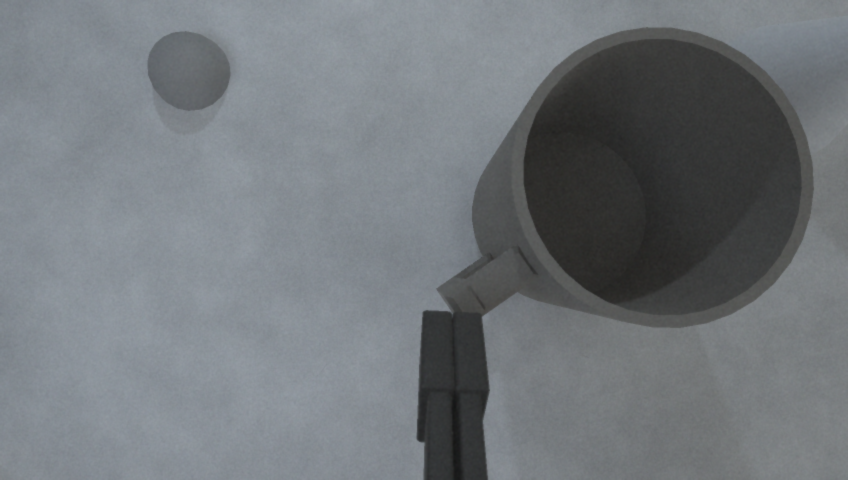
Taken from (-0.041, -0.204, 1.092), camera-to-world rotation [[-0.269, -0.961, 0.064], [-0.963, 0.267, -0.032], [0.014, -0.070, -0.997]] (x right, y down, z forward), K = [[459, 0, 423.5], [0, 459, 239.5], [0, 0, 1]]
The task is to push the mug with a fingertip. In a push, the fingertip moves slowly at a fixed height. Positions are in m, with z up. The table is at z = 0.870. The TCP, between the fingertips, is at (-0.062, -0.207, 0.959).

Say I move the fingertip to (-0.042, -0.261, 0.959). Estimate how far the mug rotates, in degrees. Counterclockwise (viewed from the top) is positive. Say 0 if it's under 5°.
0

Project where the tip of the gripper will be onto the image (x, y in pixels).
(606, 223)

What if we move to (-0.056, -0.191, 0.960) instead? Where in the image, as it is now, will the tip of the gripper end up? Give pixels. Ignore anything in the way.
(390, 337)

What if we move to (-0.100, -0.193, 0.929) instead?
(434, 444)
